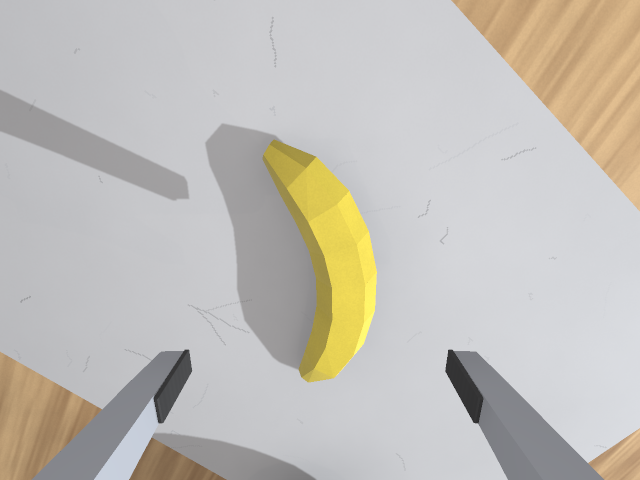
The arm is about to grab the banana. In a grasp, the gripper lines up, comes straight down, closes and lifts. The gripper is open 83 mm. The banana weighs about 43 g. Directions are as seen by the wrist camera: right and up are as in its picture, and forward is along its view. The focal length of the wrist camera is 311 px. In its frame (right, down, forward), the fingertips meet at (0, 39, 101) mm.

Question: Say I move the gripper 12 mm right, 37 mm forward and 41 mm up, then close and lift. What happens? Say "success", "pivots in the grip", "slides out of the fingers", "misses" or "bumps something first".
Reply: success
